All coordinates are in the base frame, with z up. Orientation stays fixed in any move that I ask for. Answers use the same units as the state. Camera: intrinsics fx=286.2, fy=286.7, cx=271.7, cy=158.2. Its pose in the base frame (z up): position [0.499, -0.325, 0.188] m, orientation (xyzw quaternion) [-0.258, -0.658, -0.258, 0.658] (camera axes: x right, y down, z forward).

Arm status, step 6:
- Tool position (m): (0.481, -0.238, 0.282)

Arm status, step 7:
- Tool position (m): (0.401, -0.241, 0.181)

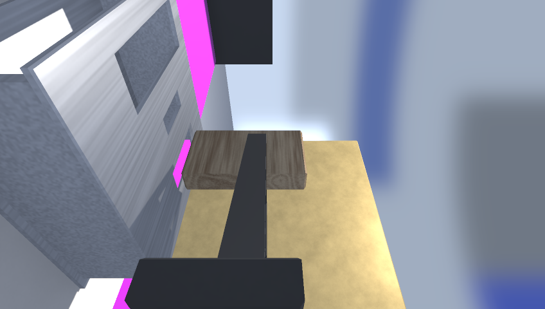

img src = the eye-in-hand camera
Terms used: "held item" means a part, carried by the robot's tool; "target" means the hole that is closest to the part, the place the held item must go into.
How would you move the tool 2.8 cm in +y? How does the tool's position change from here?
(0.000, 0.028, 0.000)
